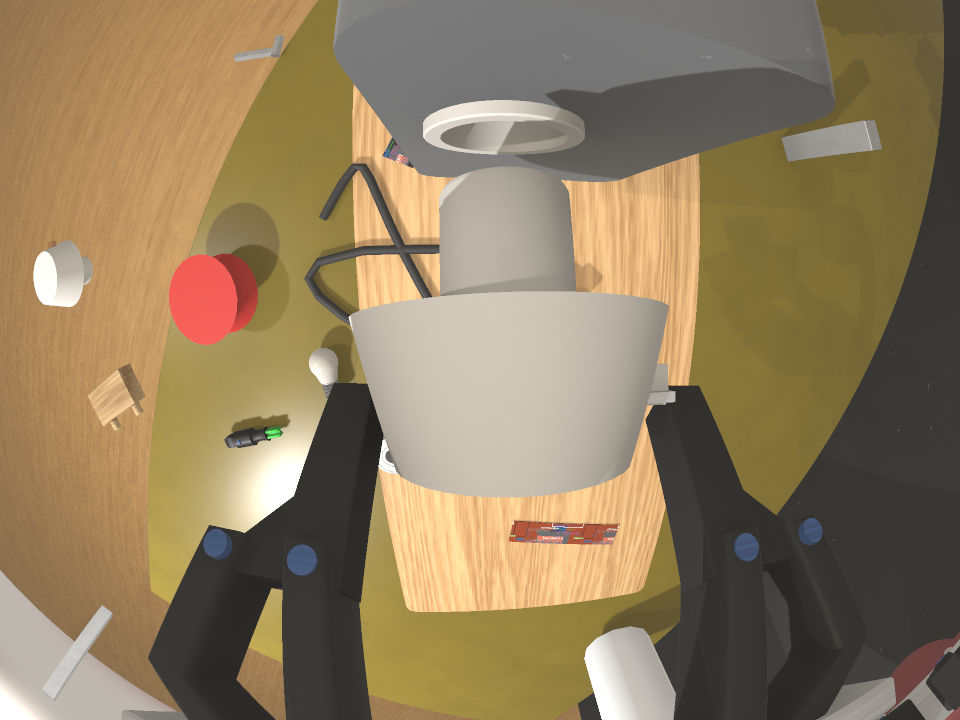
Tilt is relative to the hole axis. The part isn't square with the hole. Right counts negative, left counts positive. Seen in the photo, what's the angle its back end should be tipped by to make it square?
3°

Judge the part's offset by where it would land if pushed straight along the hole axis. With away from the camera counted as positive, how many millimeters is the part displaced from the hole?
-2.0 mm

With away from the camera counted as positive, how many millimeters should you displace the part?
2.0 mm

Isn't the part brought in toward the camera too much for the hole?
Yes

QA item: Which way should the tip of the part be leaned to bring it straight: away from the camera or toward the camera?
The tip should be leaned 16° toward the camera.

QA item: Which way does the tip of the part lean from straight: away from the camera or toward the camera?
The tip leans 16° away from the camera.
